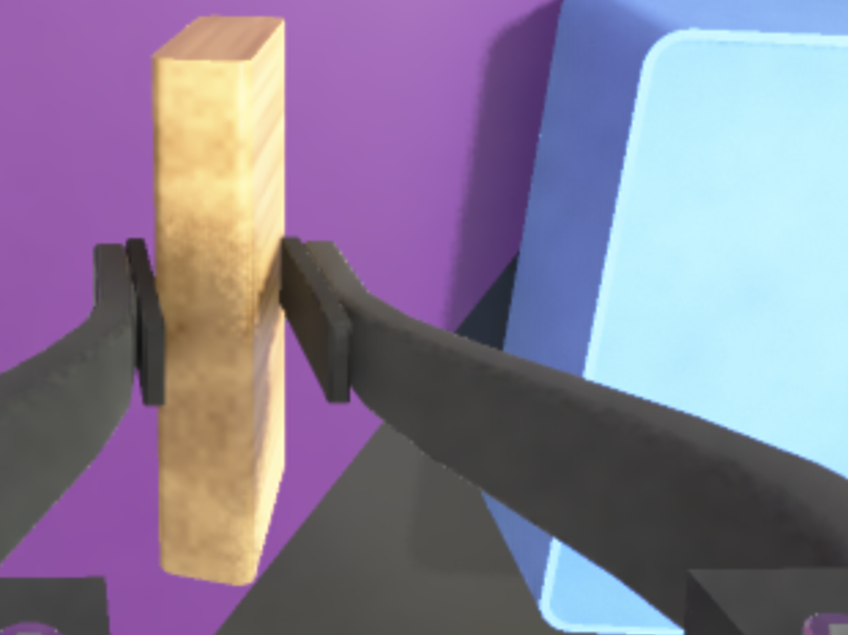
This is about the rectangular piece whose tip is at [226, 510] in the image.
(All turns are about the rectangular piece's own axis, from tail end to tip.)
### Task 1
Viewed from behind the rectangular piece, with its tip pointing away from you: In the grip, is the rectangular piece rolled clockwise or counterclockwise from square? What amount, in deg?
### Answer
clockwise, 18.8°
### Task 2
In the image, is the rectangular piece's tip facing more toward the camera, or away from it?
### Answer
away
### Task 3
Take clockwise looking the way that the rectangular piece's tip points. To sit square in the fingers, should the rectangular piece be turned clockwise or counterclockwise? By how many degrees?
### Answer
counterclockwise, 18.8°
